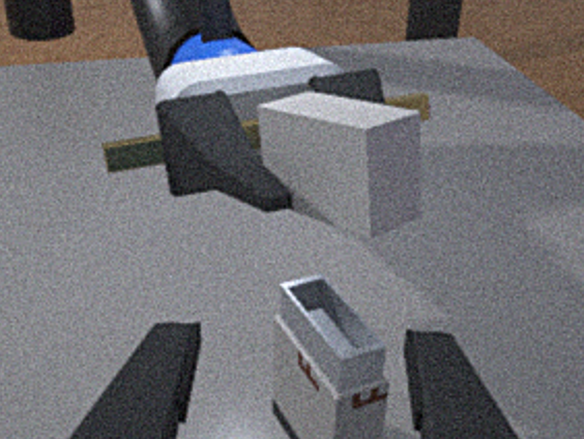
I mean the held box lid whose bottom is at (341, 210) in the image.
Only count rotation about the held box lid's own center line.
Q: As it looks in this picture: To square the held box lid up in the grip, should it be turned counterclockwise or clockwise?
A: Clockwise
